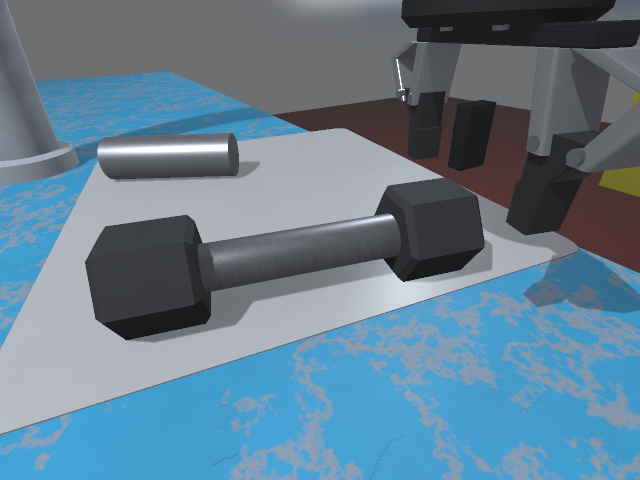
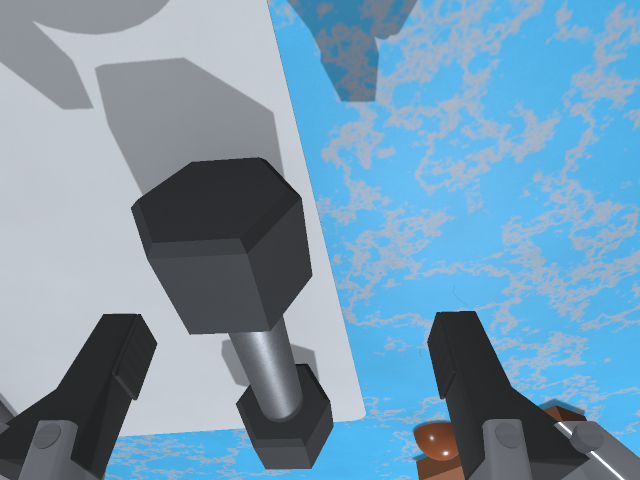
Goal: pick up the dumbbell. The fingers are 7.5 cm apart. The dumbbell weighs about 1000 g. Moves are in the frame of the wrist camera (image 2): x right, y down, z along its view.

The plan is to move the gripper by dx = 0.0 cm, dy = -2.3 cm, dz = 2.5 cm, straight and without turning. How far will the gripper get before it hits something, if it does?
About 1.3 cm
